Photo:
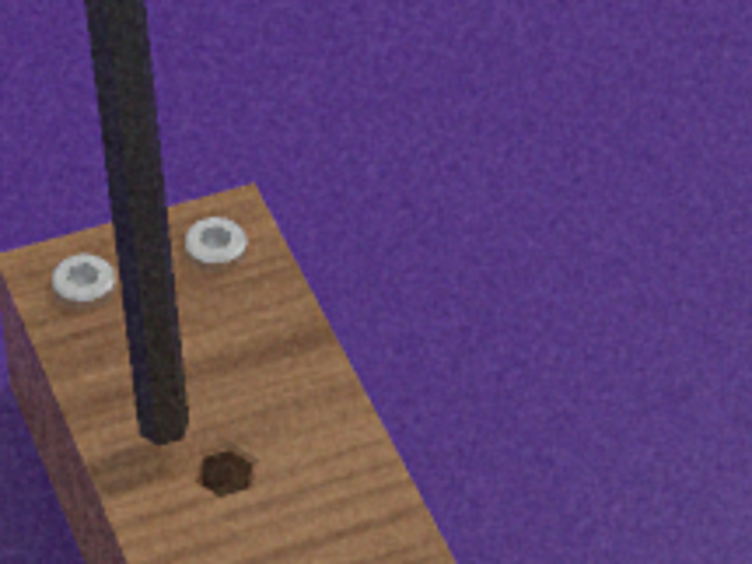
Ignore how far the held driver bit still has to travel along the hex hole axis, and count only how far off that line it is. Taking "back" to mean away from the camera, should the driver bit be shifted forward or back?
forward

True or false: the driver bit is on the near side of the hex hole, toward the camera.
False

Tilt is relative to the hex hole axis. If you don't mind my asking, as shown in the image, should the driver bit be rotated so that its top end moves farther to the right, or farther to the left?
Its top end should move 2.8° farther to the right.

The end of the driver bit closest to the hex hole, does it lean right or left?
It leans right.

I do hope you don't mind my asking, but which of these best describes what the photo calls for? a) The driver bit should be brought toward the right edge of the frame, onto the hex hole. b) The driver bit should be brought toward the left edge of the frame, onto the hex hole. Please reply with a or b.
a

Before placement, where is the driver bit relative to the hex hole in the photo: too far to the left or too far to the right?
It's too far to the left.

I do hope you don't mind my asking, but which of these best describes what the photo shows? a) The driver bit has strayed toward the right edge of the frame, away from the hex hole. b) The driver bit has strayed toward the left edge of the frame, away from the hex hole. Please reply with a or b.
b

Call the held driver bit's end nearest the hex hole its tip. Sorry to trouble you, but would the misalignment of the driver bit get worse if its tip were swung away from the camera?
No

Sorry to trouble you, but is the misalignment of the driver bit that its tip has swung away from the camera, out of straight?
No

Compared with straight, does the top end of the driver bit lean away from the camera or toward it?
away
